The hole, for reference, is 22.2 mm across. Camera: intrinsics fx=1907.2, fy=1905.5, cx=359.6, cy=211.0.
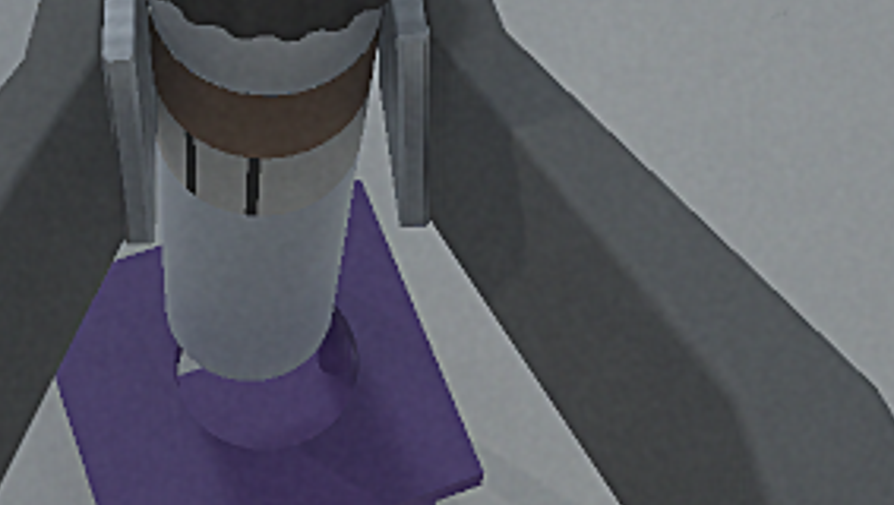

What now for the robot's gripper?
Tilt the held tube's top 3.2 degrees left and 2.3 degrees farther from the camera, pivoting on its leading end. Move the held tube 1.4 mm right and 5.6 mm closer to the camera. Then slide it straight in.

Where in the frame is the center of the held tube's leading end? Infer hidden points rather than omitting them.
(249, 304)

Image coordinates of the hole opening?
(266, 362)

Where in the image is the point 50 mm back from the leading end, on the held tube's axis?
(259, 118)

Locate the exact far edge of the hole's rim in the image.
(258, 278)

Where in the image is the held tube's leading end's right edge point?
(323, 298)

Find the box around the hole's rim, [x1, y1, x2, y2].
[174, 278, 358, 449]

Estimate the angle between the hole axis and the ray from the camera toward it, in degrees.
21.2 degrees

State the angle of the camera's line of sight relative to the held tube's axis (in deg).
20.9 degrees

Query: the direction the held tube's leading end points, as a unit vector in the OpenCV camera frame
[-0.07, 0.40, 0.91]

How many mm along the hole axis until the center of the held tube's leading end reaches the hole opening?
4.9 mm

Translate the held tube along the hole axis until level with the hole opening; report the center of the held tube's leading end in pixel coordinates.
(251, 320)
